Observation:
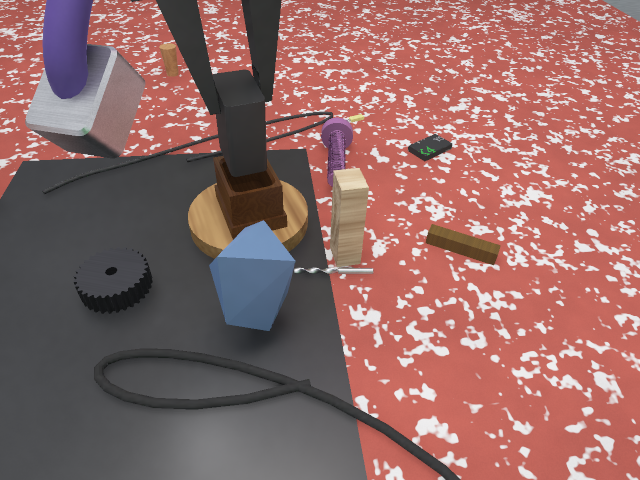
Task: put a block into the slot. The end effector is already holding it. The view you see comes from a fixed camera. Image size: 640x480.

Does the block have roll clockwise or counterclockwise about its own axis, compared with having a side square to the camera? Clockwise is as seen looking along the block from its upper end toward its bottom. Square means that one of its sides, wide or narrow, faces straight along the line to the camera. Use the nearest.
counterclockwise
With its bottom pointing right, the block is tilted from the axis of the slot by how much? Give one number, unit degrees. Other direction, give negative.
-1.0
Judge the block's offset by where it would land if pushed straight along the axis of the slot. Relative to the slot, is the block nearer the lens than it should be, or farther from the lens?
Farther
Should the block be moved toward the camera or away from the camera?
toward the camera
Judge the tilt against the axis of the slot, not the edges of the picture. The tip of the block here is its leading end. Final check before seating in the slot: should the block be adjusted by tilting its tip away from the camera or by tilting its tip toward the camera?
It should be adjusted by tilting its tip 6.2° toward the camera.
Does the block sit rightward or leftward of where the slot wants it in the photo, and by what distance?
Leftward, 2 mm
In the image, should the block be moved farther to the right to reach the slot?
Yes
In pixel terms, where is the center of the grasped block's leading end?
(242, 156)
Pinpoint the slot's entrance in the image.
(246, 171)
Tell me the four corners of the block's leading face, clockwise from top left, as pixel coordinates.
(218, 143), (252, 137), (268, 170), (232, 178)
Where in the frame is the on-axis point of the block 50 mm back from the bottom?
(238, 96)
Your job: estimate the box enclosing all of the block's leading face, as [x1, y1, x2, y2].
[218, 137, 268, 178]
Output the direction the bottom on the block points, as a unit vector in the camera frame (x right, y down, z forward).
[-0.07, 0.67, 0.74]
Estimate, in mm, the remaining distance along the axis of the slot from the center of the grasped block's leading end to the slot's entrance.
9 mm
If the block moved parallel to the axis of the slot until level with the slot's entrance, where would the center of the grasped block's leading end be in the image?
(244, 166)
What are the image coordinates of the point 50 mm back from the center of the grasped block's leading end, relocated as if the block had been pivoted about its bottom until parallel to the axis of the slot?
(236, 92)
